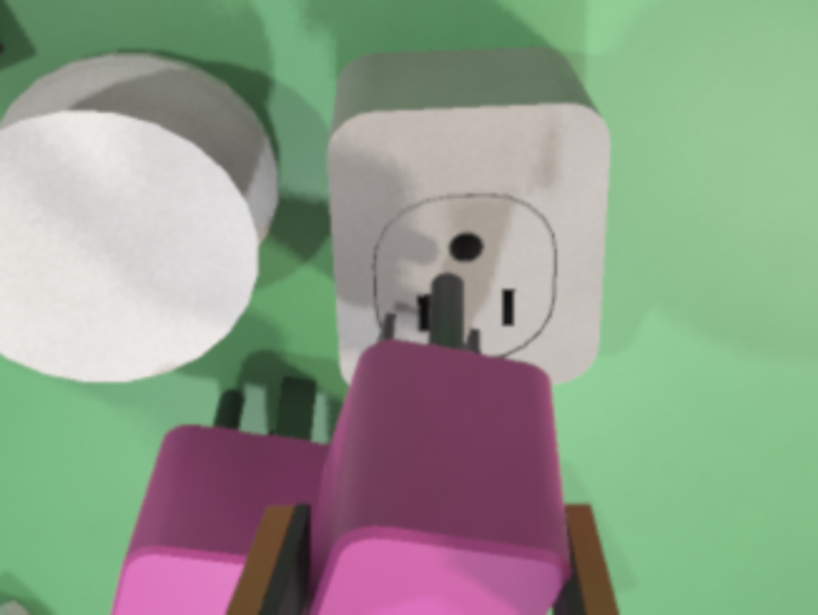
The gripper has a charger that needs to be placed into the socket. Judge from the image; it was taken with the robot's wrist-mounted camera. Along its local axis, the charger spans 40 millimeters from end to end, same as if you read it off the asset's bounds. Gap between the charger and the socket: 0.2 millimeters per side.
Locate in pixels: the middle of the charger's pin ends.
(437, 310)
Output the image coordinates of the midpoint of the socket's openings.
(466, 281)
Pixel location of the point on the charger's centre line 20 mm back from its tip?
(432, 440)
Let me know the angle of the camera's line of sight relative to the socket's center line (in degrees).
37
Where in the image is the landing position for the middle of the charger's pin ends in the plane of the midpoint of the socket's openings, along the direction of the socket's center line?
(435, 296)
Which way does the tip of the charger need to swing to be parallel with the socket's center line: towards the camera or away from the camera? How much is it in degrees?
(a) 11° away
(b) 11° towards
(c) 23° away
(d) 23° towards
a
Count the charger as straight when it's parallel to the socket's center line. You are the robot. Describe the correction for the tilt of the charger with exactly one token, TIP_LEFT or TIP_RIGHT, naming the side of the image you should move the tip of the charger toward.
TIP_LEFT
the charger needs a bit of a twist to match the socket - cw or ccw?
ccw
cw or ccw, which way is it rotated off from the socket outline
cw
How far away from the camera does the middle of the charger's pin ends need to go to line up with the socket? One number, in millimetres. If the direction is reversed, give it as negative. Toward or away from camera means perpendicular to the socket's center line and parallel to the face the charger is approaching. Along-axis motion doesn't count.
-2
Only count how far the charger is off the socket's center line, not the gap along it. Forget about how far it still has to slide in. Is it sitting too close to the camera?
No
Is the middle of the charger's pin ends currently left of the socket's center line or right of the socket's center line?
Left
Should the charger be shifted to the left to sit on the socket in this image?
No
